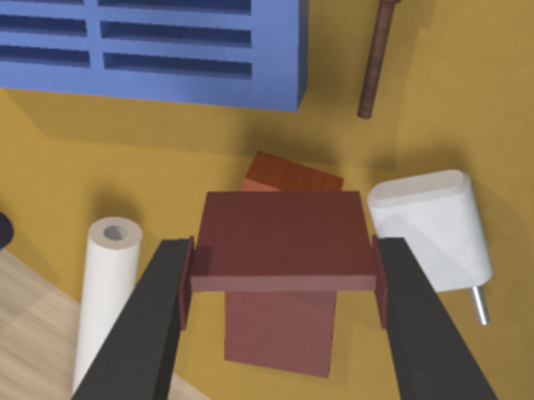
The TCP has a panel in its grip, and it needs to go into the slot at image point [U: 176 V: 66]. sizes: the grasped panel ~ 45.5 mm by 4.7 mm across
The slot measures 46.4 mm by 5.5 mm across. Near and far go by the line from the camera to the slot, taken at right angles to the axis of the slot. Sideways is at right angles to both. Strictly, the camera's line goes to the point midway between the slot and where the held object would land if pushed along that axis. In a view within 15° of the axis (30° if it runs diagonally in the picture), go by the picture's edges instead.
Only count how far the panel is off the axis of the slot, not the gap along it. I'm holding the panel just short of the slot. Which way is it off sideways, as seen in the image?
Right.
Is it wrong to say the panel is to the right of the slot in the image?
No
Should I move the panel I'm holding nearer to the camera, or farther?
I should move it nearer.
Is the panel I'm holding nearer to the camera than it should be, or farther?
It's farther than it should be.
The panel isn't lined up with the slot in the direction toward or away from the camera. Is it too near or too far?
Too far
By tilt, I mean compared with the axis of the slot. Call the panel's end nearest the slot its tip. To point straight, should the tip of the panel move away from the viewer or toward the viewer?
toward
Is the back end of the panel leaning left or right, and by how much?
Right, 9°
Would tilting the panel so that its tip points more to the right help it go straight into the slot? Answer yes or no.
yes
